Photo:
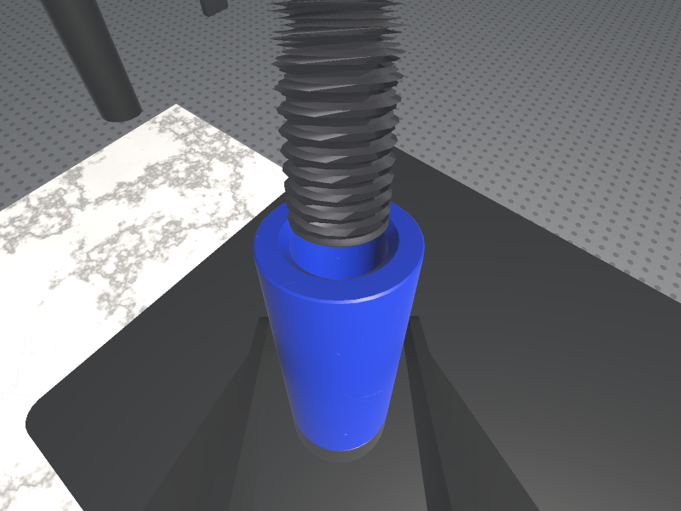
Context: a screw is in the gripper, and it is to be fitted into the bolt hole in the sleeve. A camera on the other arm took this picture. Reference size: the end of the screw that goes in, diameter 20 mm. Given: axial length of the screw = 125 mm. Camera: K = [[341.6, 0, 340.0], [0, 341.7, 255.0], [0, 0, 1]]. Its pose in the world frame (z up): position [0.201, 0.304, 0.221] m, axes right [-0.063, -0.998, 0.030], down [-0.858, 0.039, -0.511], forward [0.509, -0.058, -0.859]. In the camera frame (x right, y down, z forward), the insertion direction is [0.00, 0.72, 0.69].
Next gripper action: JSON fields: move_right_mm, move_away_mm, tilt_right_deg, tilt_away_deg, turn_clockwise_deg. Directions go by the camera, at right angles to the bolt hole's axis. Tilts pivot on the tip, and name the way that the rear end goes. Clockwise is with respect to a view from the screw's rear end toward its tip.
{"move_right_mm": -0.1, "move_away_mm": 0.1, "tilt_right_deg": 0, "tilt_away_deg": -9, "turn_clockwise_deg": 0}
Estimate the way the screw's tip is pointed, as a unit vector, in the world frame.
[-0.41, 0.00, -0.91]
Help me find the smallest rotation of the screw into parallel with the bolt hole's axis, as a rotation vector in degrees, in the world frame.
[-1, -9, 0]
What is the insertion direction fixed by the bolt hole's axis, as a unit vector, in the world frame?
[-0.27, -0.01, -0.96]
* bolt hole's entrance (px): (338, 235)
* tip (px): (338, 221)
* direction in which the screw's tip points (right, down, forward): [0.00, 0.82, 0.58]
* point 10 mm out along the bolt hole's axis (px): (338, 193)
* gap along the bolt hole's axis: 3.7 mm
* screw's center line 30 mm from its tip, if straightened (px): (338, 45)
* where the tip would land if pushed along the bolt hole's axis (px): (338, 235)
